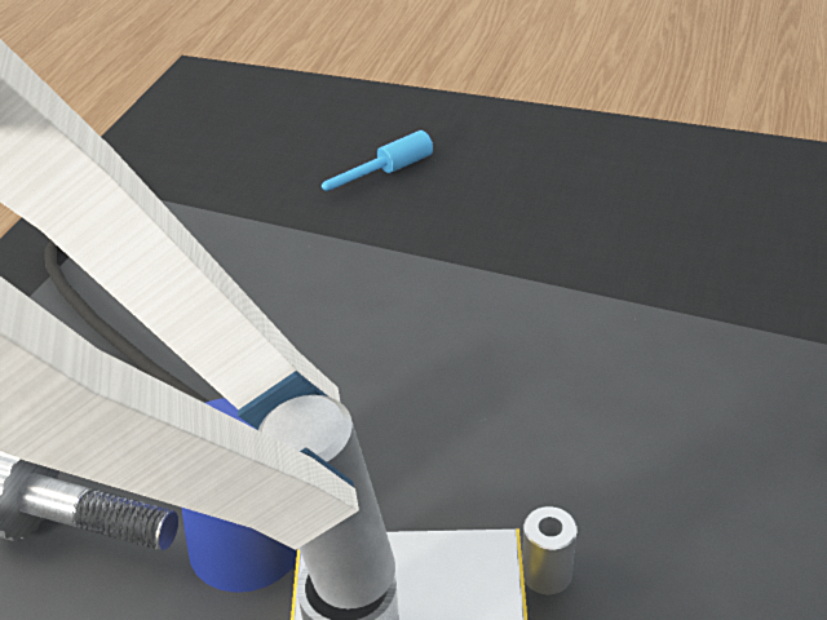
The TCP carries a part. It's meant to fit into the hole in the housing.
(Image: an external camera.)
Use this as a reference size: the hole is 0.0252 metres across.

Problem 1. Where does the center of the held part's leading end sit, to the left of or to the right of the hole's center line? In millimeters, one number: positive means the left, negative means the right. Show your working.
Tip at (355, 574), hole at (346, 584)
Gap along the axis ≈ 4.2 mm
Pushed straight in, it lands at (356, 583)
Its miss has a component of 9.8 px to the right
Scale that way ≈ 3.35 px/mm
Offset = 9.8 / 3.35 = 2.9 mm
Answer: -2.9

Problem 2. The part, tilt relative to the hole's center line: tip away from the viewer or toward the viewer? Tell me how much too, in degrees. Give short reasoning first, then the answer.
Tip at (355, 574)
50 mm back along its center line: (318, 472)
If it were straight, that would be at (342, 464)
The difference has a component of 3.1 px toward the viewer
At about 2.87 px/mm, that's 3.1 / 2.87 = 1.1 mm
Its top leans asin(1.1 / 50) = 1° that way, so its tip points away from the viewer
Answer: away, 1 degree

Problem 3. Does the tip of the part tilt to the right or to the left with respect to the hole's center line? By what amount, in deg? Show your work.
Tip at (355, 574)
50 mm back along its center line: (318, 472)
If it were straight, that would be at (342, 464)
The difference has a component of 24.7 px to the left
At about 3.77 px/mm, that's 24.7 / 3.77 = 6.6 mm
Its top leans asin(6.6 / 50) = 8° that way, so its tip points to the right
Answer: right, 8 degrees
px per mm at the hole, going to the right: 3.4
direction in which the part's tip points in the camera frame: [0.16, 0.71, 0.68]
